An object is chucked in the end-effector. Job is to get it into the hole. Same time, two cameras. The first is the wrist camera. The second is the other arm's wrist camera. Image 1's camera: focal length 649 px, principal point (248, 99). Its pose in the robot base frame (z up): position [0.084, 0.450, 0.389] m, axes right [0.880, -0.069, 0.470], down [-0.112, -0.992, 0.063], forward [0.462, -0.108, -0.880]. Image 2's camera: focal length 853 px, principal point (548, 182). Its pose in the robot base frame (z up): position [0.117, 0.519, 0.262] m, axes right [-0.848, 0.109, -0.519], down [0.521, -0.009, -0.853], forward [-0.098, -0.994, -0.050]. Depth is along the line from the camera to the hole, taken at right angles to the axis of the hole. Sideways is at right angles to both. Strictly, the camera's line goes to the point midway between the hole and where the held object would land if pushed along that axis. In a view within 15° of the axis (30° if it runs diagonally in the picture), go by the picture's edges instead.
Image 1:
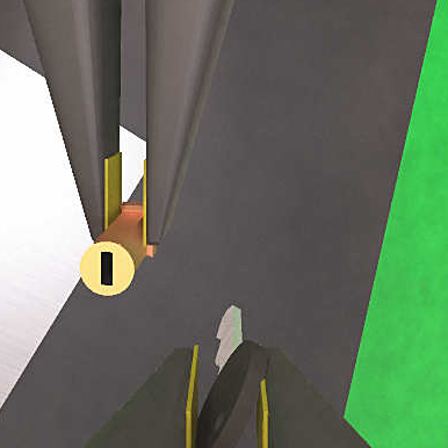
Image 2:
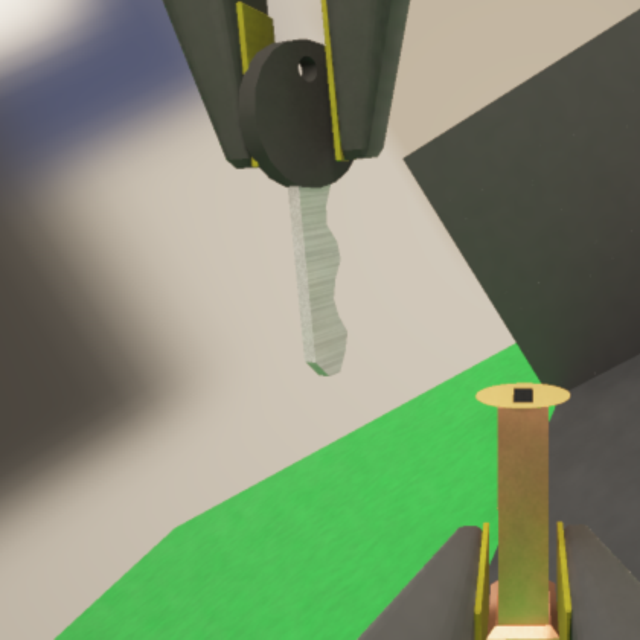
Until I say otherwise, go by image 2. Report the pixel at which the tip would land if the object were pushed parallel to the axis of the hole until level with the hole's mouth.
(329, 378)
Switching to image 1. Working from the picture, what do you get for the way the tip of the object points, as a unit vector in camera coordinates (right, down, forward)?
[-0.03, -0.06, 1.00]
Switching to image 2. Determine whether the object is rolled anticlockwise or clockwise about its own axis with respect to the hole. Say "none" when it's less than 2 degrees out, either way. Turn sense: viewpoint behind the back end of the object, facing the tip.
clockwise
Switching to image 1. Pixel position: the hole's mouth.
(106, 268)
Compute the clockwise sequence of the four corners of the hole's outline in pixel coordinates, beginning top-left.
(100, 251), (112, 252), (112, 285), (101, 285)
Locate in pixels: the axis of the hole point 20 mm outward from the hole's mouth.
(82, 300)
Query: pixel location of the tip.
(228, 316)
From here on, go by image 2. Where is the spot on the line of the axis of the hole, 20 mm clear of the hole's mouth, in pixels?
(523, 260)
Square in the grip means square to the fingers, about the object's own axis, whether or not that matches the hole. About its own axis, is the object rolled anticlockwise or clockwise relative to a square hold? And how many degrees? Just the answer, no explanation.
29 degrees clockwise
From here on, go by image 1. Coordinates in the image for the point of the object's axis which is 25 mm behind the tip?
(228, 362)
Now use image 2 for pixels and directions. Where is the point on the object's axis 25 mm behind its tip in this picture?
(314, 218)
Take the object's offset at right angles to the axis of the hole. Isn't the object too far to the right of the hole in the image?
No
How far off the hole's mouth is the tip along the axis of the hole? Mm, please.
0.8 mm
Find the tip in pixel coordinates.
(329, 374)
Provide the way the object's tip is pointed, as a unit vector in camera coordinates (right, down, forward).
[0.08, 1.00, 0.05]
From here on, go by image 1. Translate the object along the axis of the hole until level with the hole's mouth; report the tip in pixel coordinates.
(228, 314)
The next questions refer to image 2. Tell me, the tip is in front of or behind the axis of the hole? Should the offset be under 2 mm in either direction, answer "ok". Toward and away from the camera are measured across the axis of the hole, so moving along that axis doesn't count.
behind
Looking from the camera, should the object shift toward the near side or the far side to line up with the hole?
Near side
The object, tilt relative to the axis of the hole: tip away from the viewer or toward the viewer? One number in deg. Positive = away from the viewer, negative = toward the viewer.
1
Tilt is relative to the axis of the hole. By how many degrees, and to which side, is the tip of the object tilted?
5° to the right
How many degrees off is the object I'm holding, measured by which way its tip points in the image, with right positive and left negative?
5°
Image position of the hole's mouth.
(523, 395)
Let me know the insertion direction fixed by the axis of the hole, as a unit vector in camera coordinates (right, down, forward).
[0.00, 1.00, 0.01]
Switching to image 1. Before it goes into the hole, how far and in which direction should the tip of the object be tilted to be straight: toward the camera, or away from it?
4° toward the camera
